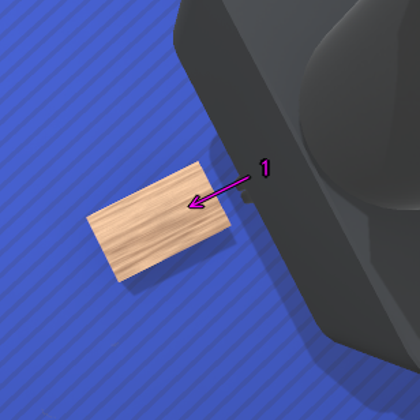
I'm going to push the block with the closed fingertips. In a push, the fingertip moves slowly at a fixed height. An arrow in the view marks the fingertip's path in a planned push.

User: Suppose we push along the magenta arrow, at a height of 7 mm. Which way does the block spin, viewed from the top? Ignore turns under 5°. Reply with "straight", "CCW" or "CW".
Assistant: straight
